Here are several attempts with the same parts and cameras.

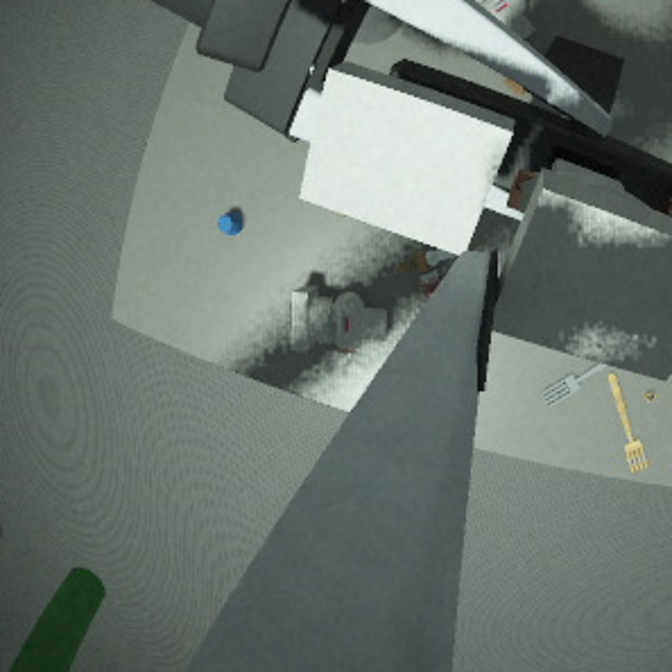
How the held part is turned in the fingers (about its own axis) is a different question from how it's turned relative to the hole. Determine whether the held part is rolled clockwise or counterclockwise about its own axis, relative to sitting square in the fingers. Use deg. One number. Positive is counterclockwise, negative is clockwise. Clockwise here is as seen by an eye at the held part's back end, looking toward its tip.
-18.5

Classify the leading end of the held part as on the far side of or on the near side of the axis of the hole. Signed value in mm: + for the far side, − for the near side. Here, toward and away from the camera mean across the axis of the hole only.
2.0

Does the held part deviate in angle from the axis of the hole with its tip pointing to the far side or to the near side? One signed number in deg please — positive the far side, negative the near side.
0.4

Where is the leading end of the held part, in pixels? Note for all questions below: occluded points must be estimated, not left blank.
[585, 179]

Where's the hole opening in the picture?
[583, 168]

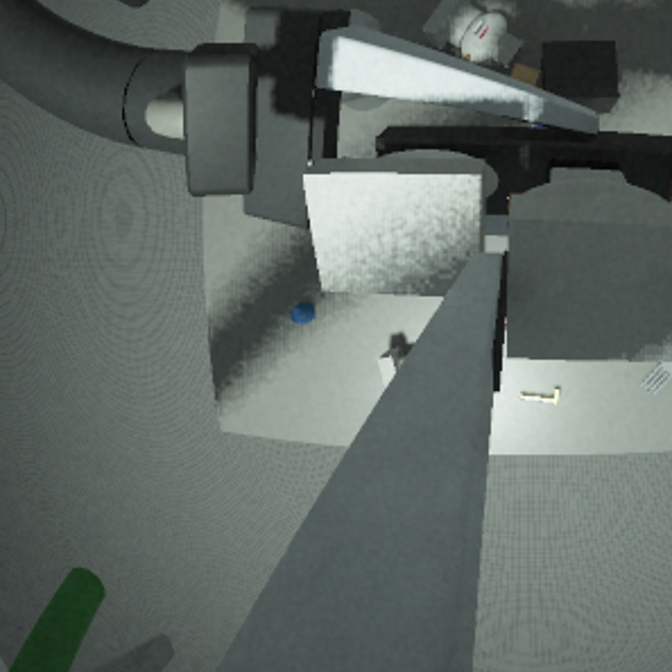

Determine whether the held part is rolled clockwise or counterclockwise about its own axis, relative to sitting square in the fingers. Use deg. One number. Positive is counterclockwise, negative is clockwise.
0.0

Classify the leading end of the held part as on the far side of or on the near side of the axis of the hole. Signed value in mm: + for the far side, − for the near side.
0.0

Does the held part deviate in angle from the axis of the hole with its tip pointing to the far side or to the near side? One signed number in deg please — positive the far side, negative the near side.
0.0

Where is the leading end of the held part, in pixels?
[585, 178]

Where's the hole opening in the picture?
[584, 172]

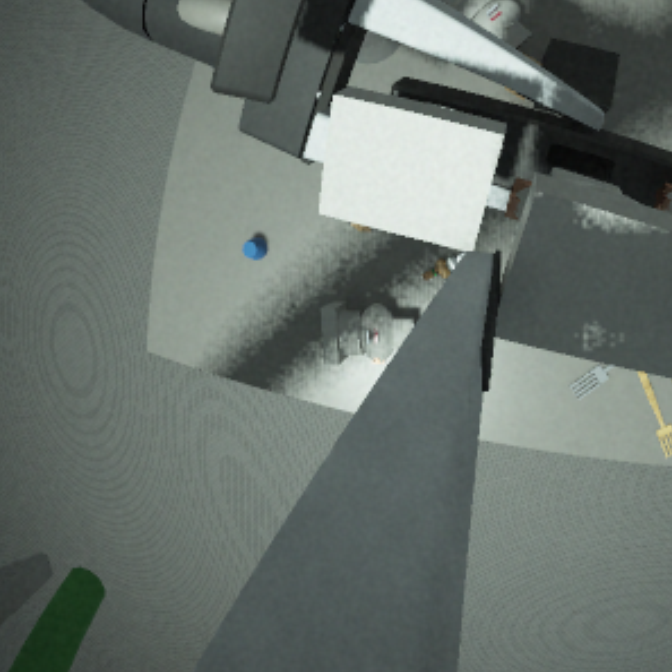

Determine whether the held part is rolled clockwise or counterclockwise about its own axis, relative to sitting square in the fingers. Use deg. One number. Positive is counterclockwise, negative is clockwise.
-14.9

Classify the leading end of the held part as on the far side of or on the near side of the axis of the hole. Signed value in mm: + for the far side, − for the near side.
2.9

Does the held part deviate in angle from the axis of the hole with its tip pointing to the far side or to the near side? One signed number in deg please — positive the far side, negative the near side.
2.2

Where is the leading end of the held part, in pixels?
[583, 186]

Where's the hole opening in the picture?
[580, 162]

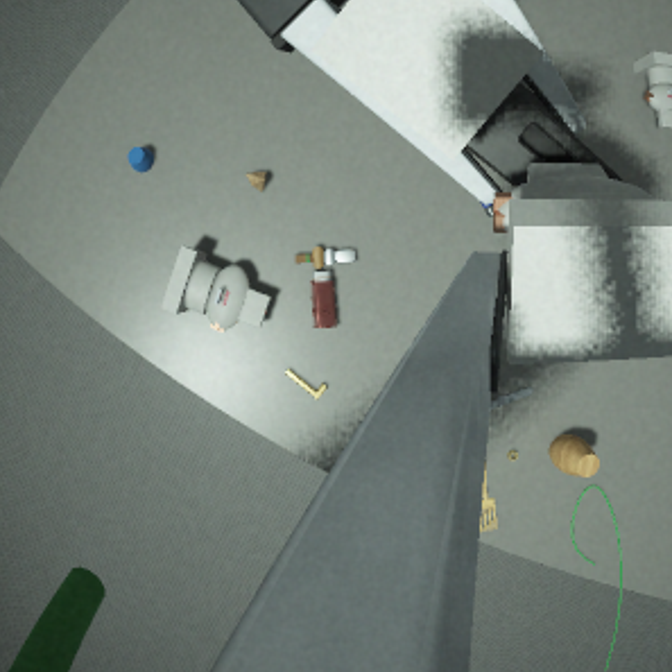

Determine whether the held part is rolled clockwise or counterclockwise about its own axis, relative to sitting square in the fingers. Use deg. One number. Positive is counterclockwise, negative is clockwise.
-0.8

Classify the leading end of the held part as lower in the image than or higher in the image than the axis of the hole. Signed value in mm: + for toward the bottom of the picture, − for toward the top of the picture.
5.3

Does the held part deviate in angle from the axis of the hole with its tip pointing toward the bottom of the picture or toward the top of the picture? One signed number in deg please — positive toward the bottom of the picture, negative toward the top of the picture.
-11.2

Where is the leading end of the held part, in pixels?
[564, 173]

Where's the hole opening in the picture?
[552, 153]
